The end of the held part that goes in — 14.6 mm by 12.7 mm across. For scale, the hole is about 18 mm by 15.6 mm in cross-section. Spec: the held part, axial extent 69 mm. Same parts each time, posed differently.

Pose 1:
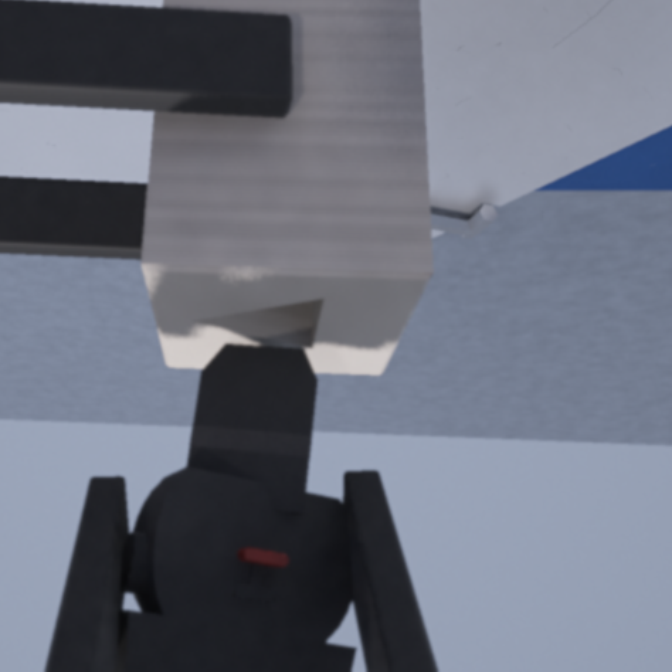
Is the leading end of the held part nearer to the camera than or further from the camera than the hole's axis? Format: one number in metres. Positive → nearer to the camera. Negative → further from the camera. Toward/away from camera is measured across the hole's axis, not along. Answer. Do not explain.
-0.0056

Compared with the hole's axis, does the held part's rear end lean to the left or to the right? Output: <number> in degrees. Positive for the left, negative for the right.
+6

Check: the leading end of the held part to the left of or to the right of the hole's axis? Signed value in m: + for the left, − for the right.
+0.0009

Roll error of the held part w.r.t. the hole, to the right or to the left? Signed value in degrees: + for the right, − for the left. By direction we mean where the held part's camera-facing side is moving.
+20

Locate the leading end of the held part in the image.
(267, 353)

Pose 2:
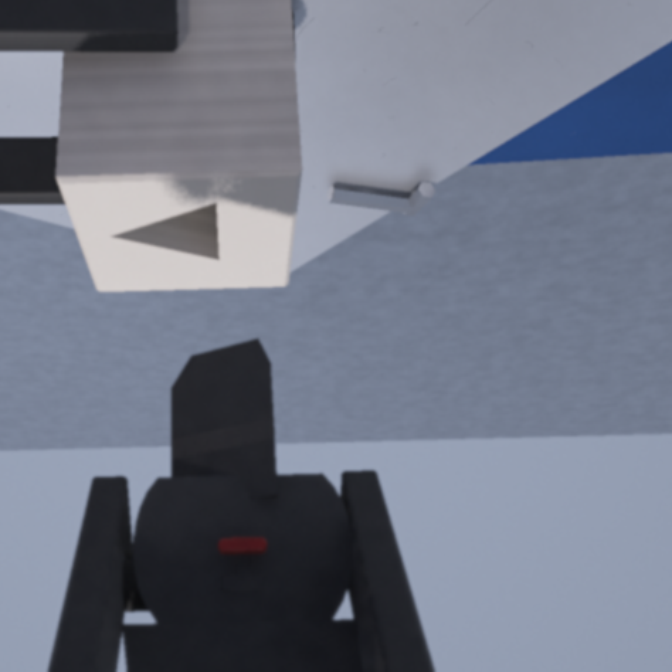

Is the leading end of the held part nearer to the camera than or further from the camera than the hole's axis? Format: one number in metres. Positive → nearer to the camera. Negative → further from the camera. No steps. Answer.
+0.0038

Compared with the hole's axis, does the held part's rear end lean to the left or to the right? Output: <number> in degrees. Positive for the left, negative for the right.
0

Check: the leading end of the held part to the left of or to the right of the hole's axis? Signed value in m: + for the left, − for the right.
-0.0070

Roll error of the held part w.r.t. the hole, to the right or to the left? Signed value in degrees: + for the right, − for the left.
0

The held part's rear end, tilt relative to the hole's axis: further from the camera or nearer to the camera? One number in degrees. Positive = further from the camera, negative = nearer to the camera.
-3

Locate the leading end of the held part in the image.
(235, 354)

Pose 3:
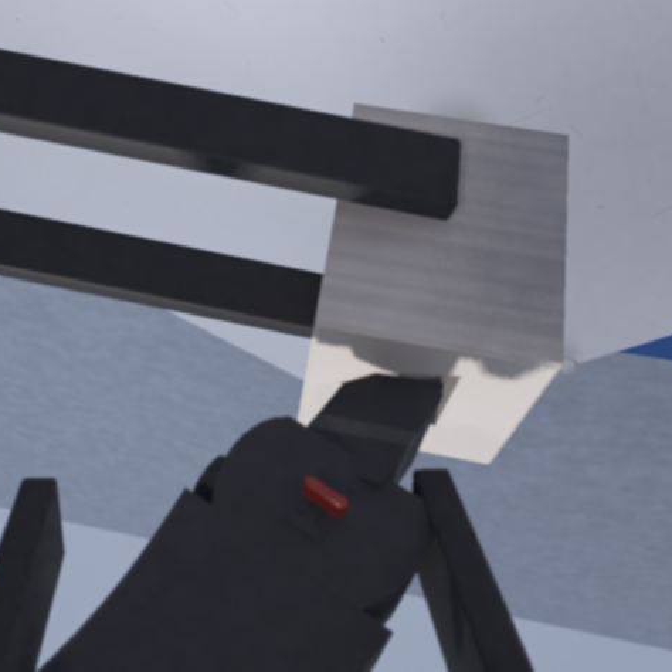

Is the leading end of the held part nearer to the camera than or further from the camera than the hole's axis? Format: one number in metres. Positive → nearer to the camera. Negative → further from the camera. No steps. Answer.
+0.0068

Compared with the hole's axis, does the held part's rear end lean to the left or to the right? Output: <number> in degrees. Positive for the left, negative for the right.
+22

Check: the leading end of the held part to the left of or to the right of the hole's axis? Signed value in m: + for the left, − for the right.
-0.0004

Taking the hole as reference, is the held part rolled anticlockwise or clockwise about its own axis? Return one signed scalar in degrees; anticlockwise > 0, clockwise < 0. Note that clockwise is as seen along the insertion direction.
0

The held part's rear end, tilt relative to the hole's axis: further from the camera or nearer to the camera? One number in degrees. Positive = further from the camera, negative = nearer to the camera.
-19

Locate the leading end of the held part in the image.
(413, 394)

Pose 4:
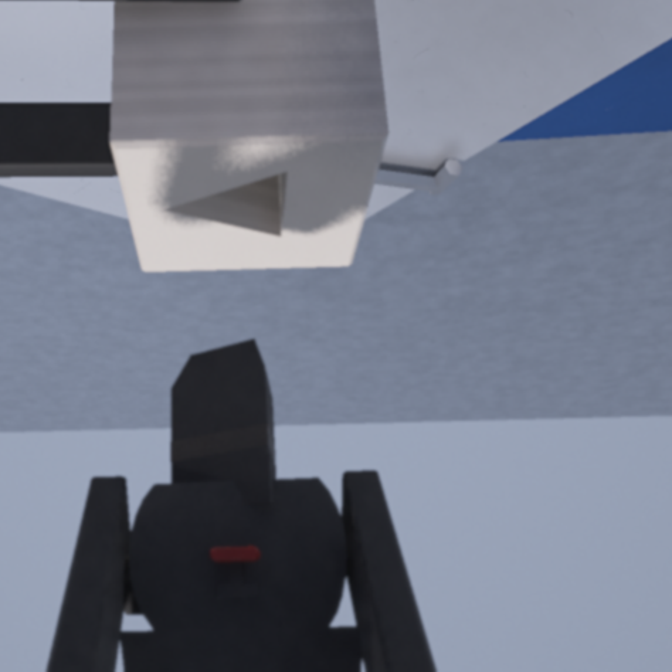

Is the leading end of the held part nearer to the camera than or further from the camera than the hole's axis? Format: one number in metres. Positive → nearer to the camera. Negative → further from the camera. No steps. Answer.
-0.0072

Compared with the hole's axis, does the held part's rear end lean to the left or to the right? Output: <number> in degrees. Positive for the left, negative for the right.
0

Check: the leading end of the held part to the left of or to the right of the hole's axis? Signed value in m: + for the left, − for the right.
+0.0017

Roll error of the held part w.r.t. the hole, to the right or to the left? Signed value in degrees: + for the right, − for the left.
-6

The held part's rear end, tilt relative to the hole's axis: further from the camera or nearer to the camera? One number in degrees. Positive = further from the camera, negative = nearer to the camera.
0

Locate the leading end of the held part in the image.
(235, 352)

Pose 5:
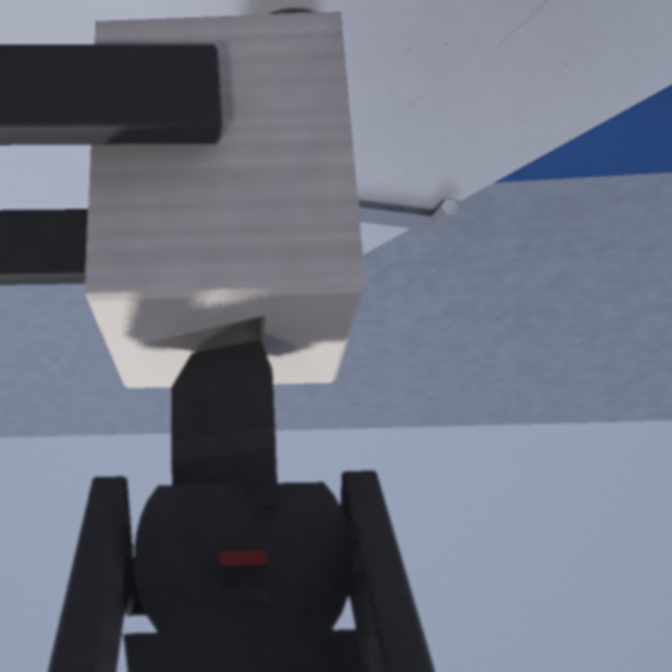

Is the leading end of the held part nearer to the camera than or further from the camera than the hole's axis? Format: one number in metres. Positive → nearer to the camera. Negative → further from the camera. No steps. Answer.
-0.0007

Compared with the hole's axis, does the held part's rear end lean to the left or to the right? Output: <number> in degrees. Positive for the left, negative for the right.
0

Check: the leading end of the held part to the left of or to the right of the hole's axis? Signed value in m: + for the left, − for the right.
-0.0017

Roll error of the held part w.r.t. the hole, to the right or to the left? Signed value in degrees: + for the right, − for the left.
0

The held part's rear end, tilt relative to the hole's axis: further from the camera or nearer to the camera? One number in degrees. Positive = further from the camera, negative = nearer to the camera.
+2

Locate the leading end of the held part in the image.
(236, 351)

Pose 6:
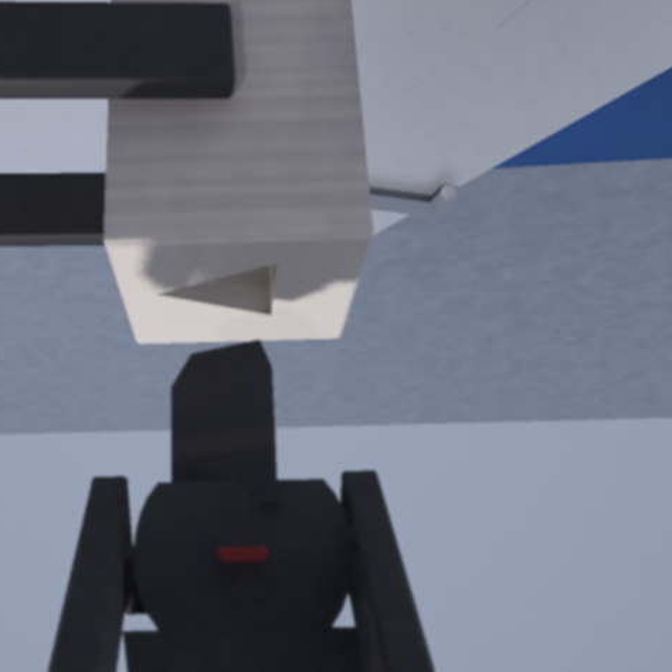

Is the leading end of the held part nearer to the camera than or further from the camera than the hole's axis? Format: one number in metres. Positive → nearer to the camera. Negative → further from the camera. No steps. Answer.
0.0000

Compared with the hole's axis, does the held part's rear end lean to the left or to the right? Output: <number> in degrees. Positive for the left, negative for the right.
0

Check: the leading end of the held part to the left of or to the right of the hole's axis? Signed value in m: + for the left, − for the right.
0.0000

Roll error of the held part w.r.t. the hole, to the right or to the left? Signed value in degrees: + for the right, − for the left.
0

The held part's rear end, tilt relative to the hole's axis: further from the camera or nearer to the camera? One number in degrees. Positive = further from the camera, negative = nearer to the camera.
0

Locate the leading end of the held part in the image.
(236, 352)

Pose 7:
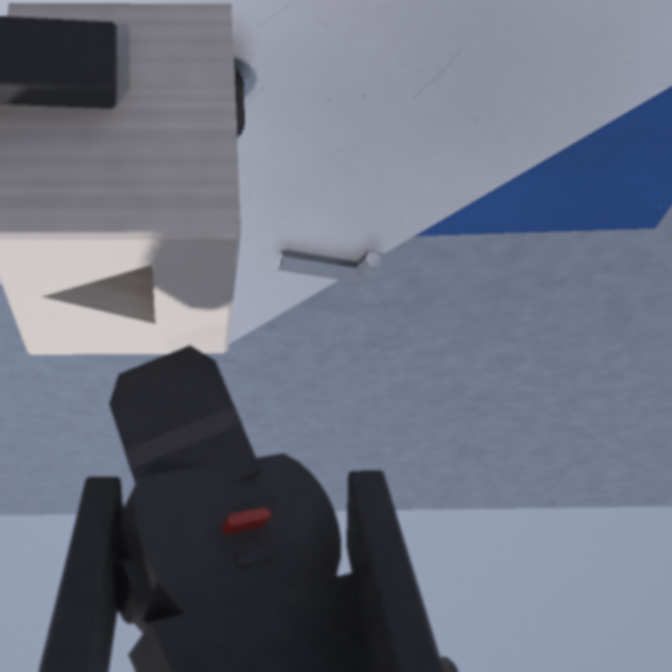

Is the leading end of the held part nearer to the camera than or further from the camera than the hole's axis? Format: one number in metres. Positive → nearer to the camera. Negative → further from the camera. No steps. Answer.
-0.0008

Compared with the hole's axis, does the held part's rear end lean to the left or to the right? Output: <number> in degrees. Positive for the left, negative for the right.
-18

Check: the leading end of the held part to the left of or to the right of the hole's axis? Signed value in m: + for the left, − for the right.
-0.0060

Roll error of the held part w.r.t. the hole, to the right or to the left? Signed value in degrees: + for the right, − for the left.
+19

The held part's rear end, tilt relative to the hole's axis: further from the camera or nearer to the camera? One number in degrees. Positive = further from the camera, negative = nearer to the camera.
-10

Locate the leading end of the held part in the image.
(159, 369)

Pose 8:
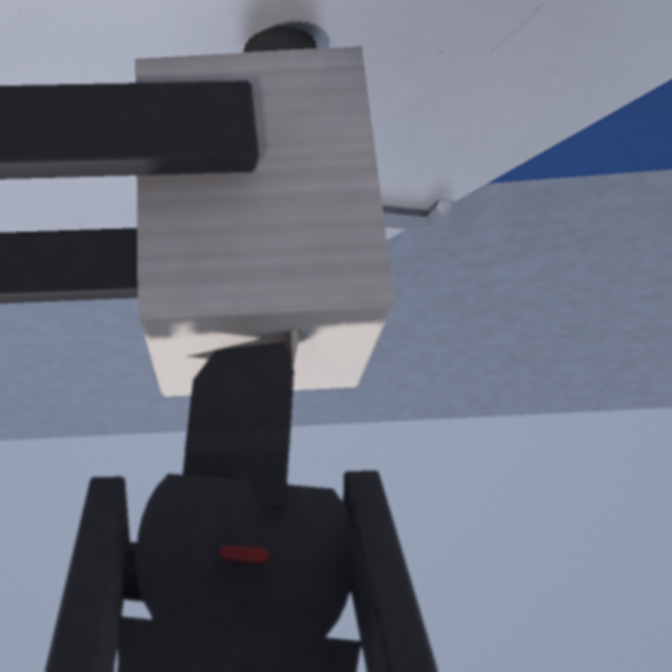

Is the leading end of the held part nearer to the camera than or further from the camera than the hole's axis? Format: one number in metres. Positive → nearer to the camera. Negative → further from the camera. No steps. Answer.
+0.0084

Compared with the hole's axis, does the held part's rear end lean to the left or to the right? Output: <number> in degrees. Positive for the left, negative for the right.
+8

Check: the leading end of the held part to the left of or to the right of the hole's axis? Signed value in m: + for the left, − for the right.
-0.0002

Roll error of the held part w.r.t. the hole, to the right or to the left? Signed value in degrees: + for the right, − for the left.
0

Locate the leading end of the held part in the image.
(260, 352)
